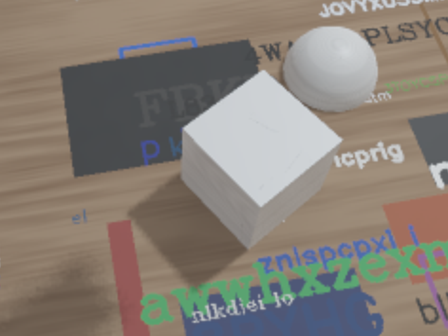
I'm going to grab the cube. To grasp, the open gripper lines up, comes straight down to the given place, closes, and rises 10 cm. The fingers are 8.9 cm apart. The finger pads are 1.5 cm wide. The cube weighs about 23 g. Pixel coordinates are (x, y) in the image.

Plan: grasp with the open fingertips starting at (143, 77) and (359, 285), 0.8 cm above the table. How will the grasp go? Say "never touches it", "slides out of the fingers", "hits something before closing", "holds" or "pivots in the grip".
holds
